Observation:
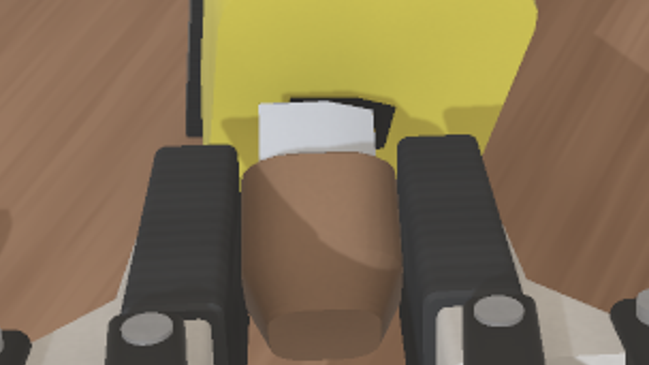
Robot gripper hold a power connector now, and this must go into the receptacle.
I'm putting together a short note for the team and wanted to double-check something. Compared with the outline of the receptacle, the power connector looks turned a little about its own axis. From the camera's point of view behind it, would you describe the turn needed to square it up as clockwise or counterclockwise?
Clockwise

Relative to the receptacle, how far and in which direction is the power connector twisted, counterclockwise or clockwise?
It's twisted 7° counterclockwise.

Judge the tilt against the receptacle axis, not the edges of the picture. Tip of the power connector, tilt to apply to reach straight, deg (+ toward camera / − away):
2°

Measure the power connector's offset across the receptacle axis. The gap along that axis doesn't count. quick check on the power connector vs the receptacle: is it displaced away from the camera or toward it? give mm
toward the camera, 7.5 mm

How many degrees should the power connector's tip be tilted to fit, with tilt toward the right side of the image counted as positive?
-2°

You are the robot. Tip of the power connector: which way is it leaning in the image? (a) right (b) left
a

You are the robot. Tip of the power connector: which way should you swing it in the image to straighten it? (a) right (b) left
b

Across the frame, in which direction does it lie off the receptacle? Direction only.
left

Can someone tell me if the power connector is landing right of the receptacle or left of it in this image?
It's landing left of it.
